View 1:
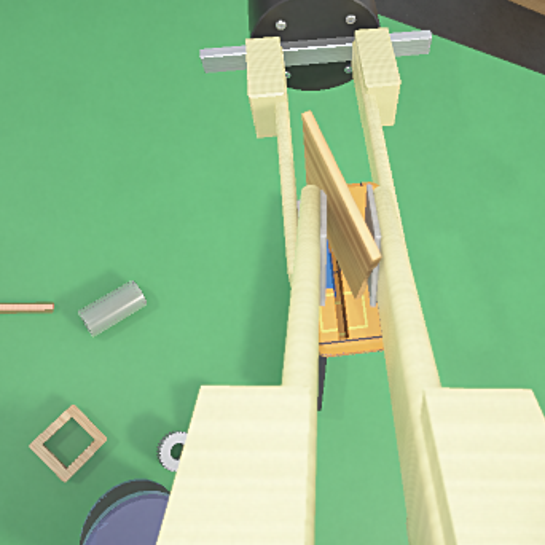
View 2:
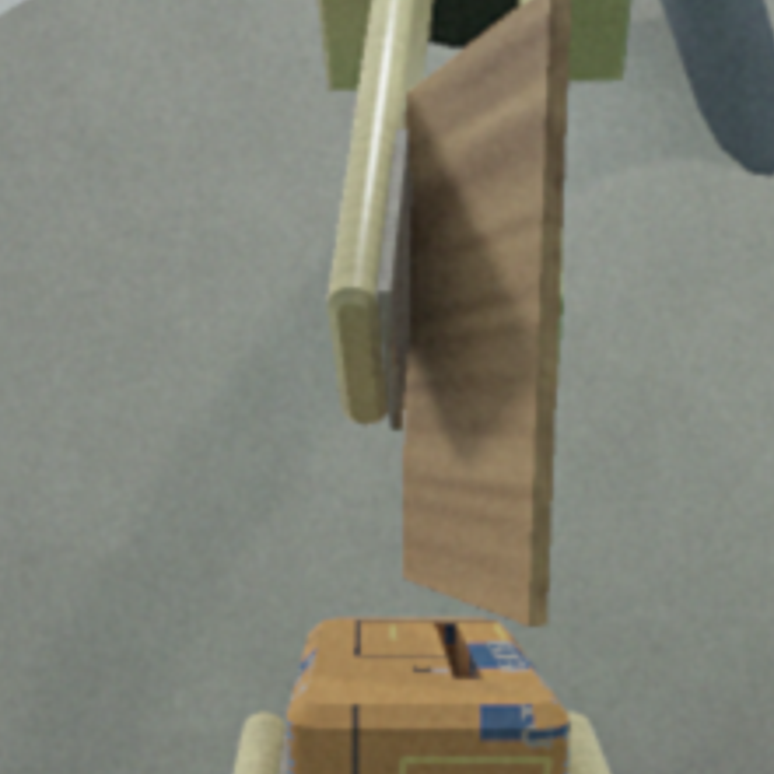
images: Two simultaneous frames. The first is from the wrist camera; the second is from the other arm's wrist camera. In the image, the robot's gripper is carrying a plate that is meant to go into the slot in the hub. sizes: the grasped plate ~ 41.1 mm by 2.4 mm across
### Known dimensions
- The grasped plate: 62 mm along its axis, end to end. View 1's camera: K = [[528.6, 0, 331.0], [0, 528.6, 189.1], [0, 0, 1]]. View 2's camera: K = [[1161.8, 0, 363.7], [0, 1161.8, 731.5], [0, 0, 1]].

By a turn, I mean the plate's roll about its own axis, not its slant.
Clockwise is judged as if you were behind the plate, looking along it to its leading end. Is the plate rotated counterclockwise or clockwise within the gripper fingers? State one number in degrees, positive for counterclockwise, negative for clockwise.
25

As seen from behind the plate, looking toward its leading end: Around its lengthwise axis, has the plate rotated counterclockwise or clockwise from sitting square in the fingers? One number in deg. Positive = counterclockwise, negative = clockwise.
25
